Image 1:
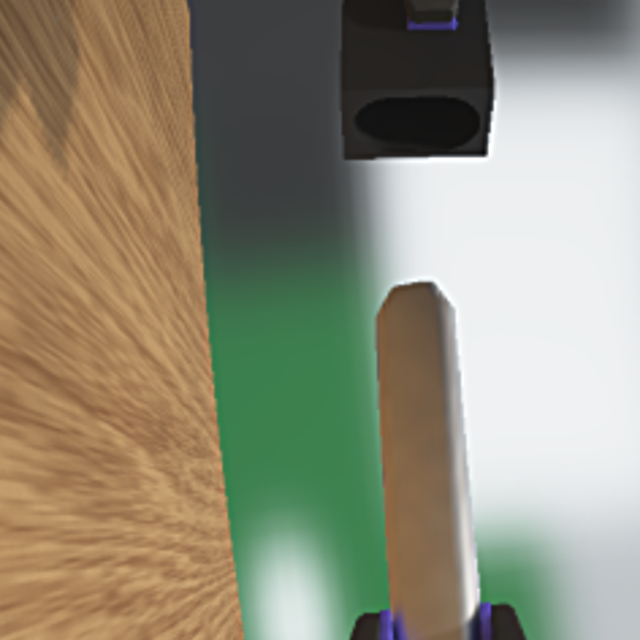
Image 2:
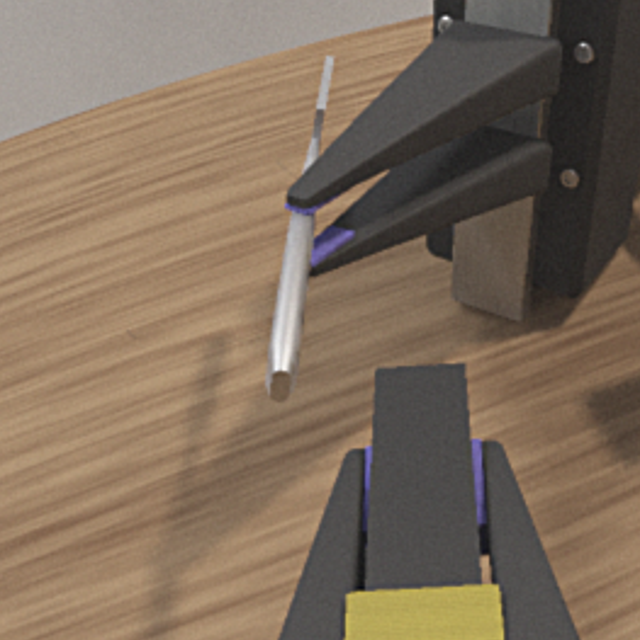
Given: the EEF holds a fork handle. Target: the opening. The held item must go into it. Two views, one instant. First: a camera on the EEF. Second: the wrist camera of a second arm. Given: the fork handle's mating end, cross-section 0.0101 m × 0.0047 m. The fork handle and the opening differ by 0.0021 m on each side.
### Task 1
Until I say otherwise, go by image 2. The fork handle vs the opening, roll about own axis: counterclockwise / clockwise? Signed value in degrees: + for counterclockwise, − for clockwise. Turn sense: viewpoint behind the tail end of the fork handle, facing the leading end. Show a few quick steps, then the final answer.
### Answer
Across its leading end, its midline runs from (270, 385) to (289, 387)
Matched to the opening, that would run from (270, 387) to (289, 385)
So it's rolled about 15° counterclockwise
=> 15

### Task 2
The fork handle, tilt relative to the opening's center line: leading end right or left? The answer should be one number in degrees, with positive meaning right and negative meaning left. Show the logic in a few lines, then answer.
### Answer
Leading end at (280, 386)
50 mm back along its center line: (303, 218)
If it were straight, that would be at (313, 220)
The difference has a component of 10.6 px left
At about 5.27 px/mm, that's 10.6 / 5.27 = 2.0 mm
Its tail end leans asin(2.0 / 50) = 2° that way, so its leading end points right
=> 2

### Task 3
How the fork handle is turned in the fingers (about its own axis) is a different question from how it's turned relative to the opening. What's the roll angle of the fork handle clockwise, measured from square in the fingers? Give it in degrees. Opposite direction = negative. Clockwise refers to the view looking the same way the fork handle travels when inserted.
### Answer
-10

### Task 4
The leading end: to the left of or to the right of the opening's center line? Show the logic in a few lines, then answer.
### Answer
Leading end at (280, 386), opening at (425, 415)
Gap along the axis ≈ 8.6 mm
Pushed straight in, it lands at (272, 426)
Its miss has a component of 151.1 px left
Scale that way ≈ 7.48 px/mm
Offset = 151.1 / 7.48 = 20.2 mm
=> Left

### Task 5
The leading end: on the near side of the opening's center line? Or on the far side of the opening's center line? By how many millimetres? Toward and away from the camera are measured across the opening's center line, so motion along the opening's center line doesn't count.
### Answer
Far side, 4.3 mm

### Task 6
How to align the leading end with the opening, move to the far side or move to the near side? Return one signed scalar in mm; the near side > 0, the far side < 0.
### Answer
4.3
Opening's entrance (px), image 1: (416, 124)
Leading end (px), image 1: (413, 288)
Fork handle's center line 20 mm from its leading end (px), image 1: (422, 431)
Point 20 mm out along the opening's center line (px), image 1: (423, 262)
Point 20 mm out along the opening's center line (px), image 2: (423, 328)
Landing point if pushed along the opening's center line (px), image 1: (410, 235)
